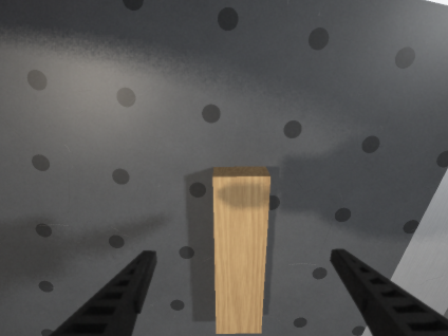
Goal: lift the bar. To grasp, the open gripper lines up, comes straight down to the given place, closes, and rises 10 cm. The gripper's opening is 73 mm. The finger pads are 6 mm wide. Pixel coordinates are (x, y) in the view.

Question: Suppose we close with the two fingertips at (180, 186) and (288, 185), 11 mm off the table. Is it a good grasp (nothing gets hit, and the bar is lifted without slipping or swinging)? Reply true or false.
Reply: true
